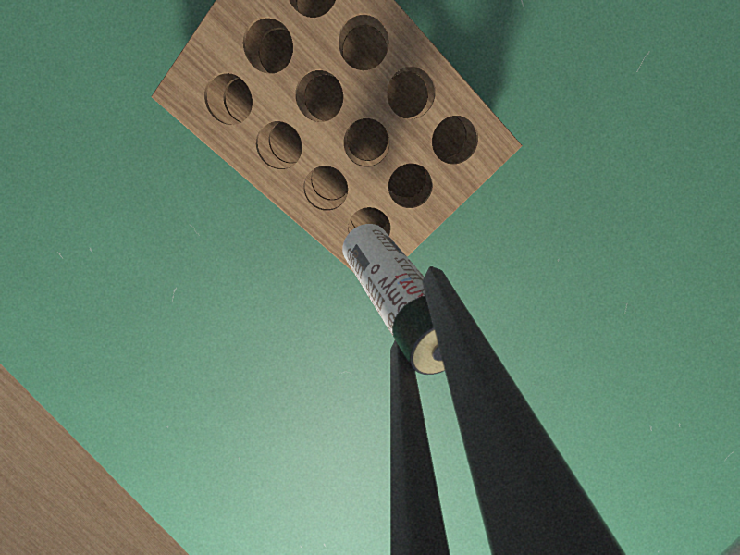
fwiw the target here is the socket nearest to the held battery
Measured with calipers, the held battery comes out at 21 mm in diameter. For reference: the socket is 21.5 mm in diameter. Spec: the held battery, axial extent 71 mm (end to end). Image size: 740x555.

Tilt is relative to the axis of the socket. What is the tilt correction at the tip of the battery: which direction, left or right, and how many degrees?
Right, 21°

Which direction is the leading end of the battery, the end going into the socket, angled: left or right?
left

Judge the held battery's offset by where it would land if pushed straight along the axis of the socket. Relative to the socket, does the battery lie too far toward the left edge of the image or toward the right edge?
It lies too far toward the left edge.

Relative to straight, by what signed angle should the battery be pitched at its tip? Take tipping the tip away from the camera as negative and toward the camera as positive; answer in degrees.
-10°

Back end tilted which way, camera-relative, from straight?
Away from the camera.
